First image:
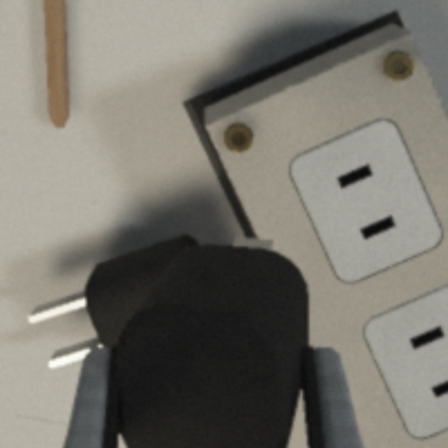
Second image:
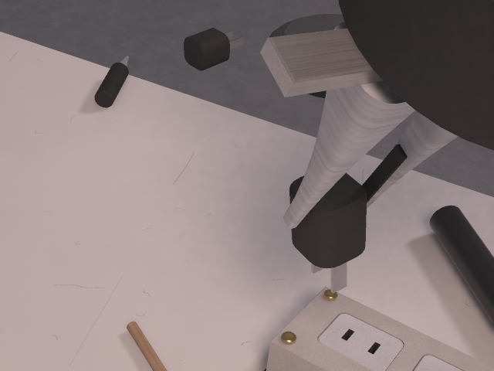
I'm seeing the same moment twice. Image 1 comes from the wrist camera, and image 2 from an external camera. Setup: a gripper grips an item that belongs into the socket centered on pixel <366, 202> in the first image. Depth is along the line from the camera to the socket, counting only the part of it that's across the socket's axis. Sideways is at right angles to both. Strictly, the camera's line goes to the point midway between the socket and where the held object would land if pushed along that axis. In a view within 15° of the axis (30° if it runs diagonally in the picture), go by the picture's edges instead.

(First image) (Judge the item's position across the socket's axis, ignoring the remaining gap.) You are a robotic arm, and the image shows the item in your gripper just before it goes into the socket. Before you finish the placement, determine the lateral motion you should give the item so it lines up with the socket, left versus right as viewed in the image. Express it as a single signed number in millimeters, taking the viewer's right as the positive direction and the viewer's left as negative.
+25.4 mm
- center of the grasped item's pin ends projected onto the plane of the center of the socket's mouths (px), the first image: x=243, y=208

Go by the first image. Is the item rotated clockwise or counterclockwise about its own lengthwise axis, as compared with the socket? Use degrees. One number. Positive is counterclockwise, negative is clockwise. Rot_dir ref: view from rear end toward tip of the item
-25
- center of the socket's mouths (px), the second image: x=360, y=341
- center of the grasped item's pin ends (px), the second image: x=328, y=279
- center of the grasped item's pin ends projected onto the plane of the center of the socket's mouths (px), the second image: x=312, y=363
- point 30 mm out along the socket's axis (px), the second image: x=373, y=286
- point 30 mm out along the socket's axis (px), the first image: x=394, y=244
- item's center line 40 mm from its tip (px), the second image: x=327, y=198
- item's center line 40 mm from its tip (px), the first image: x=206, y=384
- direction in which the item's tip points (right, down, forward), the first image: [0.21, -0.16, 0.96]

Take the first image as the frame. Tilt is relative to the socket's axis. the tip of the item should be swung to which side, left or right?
left

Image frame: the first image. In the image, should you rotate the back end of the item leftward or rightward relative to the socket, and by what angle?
Rightward, 12°
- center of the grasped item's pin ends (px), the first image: x=254, y=277
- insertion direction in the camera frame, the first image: [0.00, -0.15, 0.99]
